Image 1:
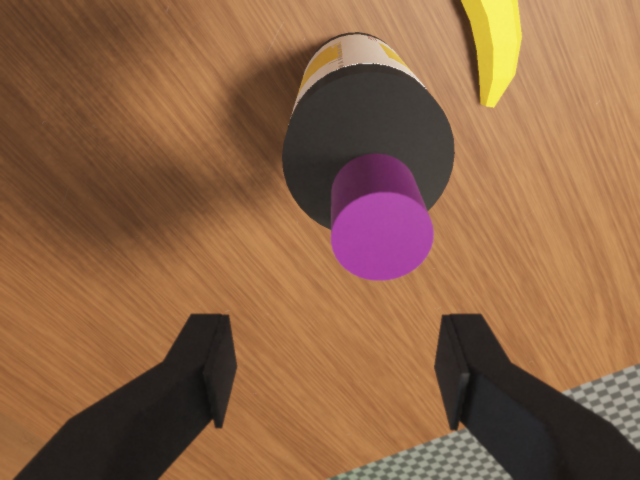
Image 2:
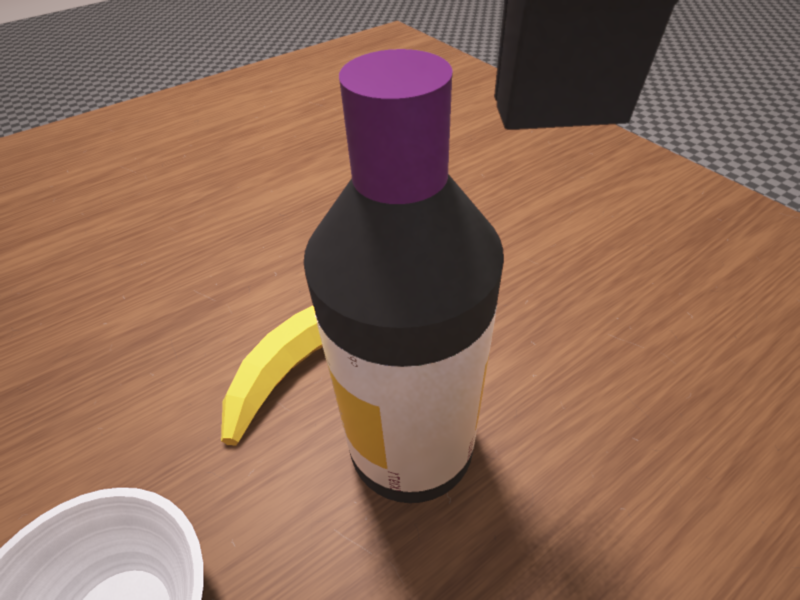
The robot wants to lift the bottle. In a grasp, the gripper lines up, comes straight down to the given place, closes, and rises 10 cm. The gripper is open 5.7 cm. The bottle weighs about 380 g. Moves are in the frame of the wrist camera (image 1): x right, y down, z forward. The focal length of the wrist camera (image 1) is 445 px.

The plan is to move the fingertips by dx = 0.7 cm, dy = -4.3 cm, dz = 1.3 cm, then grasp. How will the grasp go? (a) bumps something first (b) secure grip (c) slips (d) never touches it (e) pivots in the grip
b

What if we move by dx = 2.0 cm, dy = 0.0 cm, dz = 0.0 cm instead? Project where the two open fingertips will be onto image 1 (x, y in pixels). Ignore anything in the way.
(302, 341) and (507, 342)

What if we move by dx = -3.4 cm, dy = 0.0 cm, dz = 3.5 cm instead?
(158, 318) and (315, 318)
